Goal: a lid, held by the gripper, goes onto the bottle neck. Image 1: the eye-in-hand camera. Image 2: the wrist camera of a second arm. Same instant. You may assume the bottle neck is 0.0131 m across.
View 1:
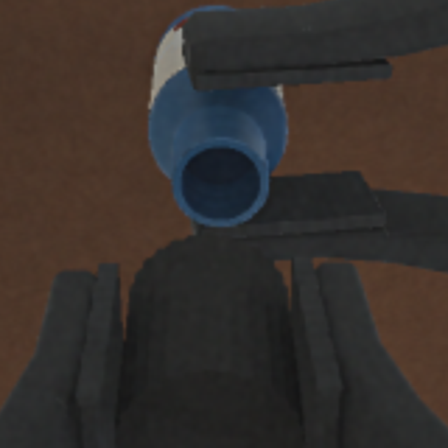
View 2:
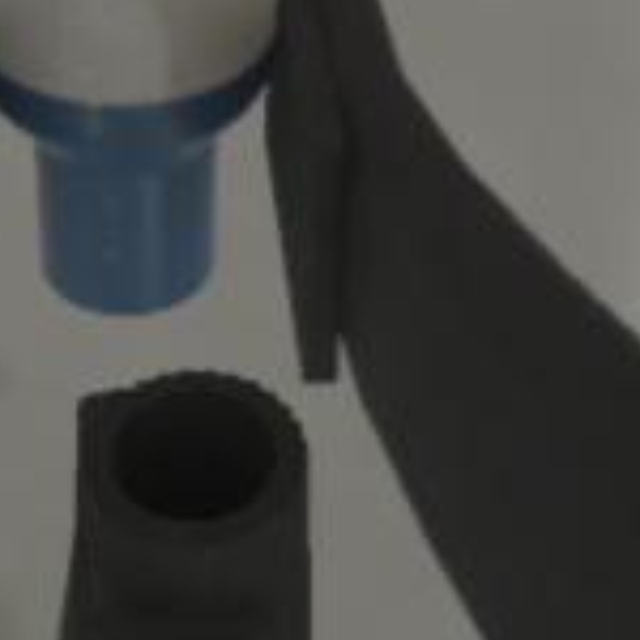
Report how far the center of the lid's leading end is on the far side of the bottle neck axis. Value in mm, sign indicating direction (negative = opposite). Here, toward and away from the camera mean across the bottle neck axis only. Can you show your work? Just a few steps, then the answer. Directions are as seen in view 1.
View 1: leading end at (208, 303), bottle neck at (220, 183)
View 2: leading end at (193, 453), bottle neck at (127, 257)
Let g be the gap along the axis, d the offset away from view 1's camera, and s the offset to the right in view 1
s ≈ -1.9 mm
In view 1 it looks 13.9 mm out along the axis: 0.41 g + 0.91 d + 0.01 s = 13.9
In view 2 it looks 15.8 mm out along the axis: 0.75 g + 0.66 s = 15.8
Solving: g = 22.7 mm, d = 5.1 mm
Final answer: 5.1
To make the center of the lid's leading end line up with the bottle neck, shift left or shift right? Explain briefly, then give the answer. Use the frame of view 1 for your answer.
Leading end at (208, 303), bottle neck at (220, 183)
Gap along the axis ≈ 22.7 mm
Pushed straight on, it lands at (207, 219)
Its miss has a component of 14.3 px left
Scale that way ≈ 7.43 px/mm
Offset = 14.3 / 7.43 = 1.9 mm
Final answer: right
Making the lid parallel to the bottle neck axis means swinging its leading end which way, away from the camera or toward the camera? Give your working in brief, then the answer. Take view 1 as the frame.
If it were straight, the lid would be seen about 30° from end-on
It's seen about 33° from end-on
Its back end leans 33 - 30 = 3° away from the camera, so its leading end points toward the camera
Final answer: away
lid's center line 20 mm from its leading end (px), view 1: (209, 410)
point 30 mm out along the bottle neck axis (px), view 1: (225, 294)
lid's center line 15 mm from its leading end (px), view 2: (201, 576)
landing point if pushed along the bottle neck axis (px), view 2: (195, 239)
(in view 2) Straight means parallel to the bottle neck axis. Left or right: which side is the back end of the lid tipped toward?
Right
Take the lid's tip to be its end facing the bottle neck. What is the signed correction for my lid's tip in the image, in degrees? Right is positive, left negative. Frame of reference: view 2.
3°
